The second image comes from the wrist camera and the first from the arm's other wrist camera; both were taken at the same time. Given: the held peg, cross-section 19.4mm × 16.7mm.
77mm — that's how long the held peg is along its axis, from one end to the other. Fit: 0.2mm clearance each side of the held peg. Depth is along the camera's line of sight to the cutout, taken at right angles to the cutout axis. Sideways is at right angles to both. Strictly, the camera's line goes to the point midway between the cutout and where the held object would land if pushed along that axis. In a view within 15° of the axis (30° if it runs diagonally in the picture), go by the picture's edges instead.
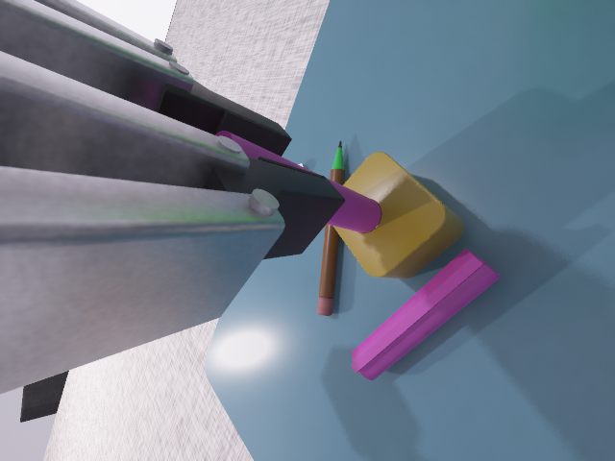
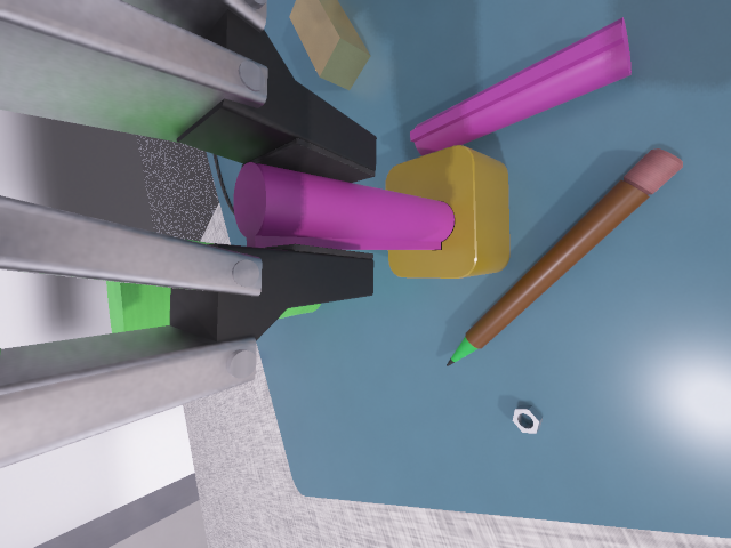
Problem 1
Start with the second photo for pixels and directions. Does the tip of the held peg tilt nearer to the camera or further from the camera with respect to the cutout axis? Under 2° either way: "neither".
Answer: neither
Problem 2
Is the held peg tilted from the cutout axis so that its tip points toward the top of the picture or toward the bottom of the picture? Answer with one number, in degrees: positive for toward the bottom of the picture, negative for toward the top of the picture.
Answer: +1
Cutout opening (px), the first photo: [365, 215]
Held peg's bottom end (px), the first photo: [364, 215]
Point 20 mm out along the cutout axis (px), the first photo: [341, 206]
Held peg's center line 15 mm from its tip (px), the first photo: [347, 209]
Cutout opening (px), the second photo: [435, 222]
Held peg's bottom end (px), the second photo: [435, 222]
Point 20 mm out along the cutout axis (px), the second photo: [404, 219]
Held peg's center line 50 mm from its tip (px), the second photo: [340, 211]
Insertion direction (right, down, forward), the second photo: [0.72, -0.07, 0.69]
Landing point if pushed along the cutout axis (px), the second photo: [435, 222]
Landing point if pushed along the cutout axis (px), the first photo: [365, 215]
